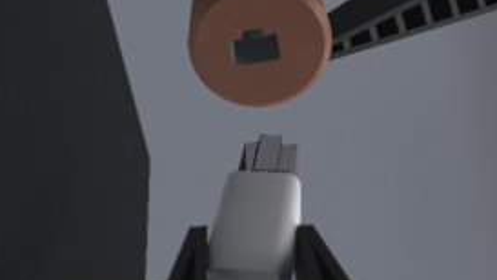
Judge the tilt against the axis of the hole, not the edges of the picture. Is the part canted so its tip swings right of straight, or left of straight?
Right
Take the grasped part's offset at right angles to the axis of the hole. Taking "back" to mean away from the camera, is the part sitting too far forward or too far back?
too far back
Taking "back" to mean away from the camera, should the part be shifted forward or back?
forward
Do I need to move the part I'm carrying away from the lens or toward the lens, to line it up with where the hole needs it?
I need to move it toward the lens.
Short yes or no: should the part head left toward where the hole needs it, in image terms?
Yes
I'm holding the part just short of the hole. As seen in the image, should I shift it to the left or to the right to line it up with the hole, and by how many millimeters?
To the left, 1.8 mm
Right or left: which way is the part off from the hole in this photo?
It's off to the right.
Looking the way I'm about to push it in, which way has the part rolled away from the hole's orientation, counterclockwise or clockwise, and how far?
Clockwise, 8°.
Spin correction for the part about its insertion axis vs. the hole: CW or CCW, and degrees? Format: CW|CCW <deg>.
CCW 8
